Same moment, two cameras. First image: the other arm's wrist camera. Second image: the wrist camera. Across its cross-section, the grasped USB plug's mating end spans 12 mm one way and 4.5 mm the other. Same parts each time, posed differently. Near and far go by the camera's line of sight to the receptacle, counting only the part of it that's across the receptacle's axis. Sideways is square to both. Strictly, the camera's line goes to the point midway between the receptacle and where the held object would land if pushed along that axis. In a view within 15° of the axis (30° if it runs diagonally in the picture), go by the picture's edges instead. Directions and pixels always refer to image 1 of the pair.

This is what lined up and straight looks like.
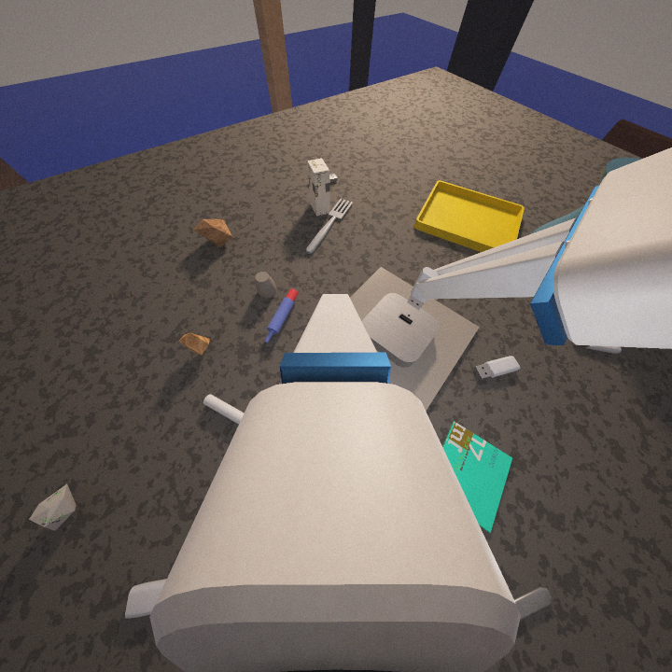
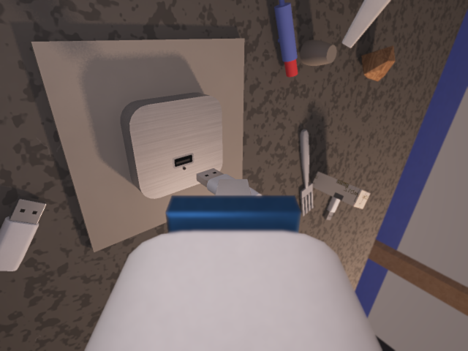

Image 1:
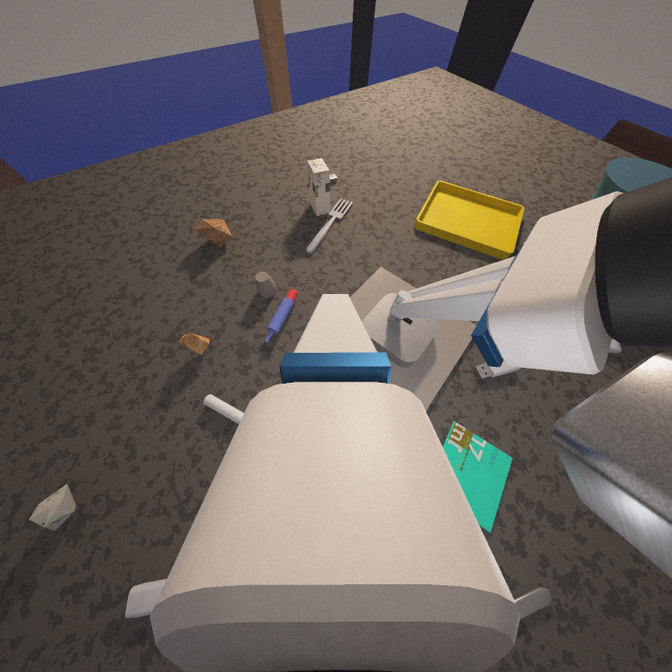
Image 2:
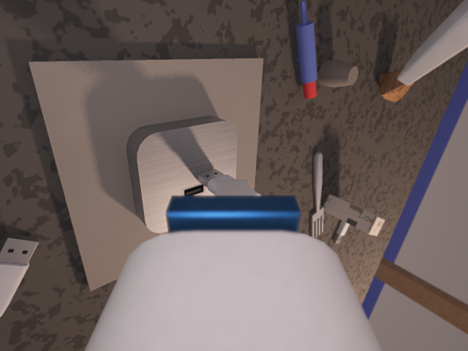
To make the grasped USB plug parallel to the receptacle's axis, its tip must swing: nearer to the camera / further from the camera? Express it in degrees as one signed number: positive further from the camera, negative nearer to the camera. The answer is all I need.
-2
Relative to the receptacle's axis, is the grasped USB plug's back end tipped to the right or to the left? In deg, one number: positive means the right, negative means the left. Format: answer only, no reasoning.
2
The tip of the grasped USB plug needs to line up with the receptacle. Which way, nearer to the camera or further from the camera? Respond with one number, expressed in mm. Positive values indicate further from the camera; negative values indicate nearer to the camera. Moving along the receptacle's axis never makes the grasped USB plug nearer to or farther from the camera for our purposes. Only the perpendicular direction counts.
6
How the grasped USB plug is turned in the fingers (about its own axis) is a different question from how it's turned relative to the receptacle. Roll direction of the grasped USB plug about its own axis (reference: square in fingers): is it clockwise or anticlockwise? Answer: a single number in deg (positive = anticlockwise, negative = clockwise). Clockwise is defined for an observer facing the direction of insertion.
0
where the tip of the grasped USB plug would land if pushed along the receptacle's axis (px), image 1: [393, 319]
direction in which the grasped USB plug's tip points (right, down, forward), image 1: [-0.03, 0.40, 0.91]
